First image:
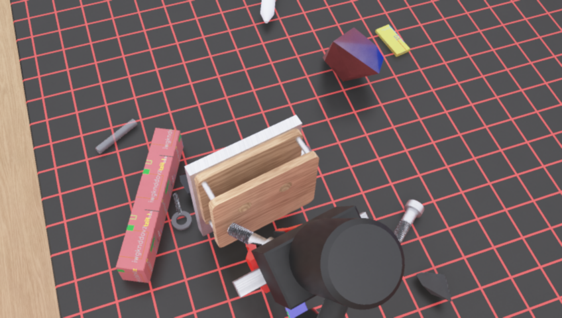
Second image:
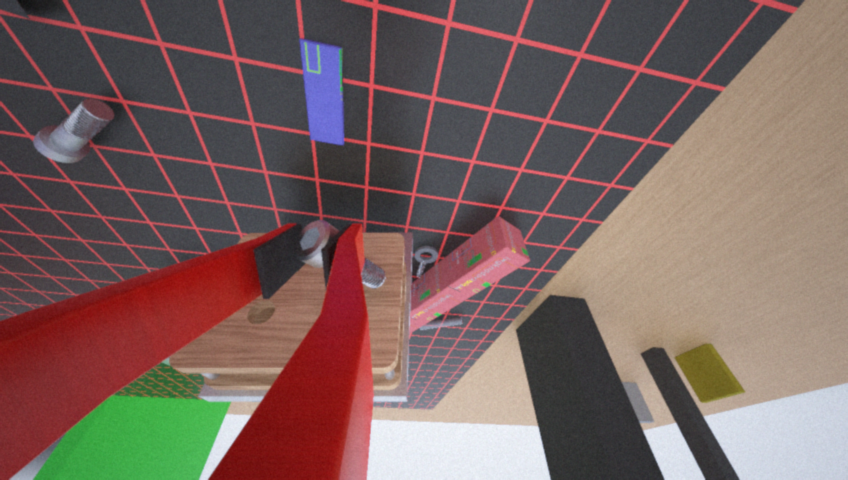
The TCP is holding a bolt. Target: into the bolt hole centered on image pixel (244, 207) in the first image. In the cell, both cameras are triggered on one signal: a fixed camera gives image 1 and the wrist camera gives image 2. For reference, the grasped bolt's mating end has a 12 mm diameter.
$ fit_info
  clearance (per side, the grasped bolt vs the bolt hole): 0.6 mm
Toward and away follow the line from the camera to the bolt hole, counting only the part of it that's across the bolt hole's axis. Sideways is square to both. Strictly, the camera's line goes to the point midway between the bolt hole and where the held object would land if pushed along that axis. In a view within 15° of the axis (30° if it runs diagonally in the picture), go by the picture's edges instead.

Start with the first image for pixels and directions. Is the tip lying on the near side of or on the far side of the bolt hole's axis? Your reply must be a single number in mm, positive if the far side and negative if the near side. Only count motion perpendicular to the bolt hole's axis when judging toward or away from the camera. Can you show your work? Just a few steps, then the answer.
The first image: tip at [231, 228], bolt hole at [244, 207]
The second image: tip at [376, 278], bolt hole at [341, 312]
Let g be the gap along the axis, d the offset away from the first image's camera, and s the offset to the right in the first image
s ≈ -19.4 mm
In the first image it looks 9.4 mm out along the axis: 0.91 g + 0.42 d + 0.01 s = 9.4
In the second image it looks 7.9 mm out along the axis: 0.53 g + 0.8 d + 0.29 s = 7.9
Solving: g = 3.9 mm, d = 14.3 mm
Answer: 14.3
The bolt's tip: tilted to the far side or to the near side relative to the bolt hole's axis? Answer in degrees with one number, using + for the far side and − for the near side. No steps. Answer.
7
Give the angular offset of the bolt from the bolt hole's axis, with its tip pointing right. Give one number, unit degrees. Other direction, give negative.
-28
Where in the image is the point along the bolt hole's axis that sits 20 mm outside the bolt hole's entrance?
[256, 225]
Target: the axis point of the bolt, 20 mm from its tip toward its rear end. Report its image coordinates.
[249, 237]
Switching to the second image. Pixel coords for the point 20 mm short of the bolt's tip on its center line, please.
[353, 264]
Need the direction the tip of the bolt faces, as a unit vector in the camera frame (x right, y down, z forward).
[0.44, 0.45, 0.78]
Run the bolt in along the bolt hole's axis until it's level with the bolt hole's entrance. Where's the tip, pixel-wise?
[377, 282]
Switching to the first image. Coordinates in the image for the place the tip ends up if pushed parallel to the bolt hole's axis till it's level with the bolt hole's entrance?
[229, 224]
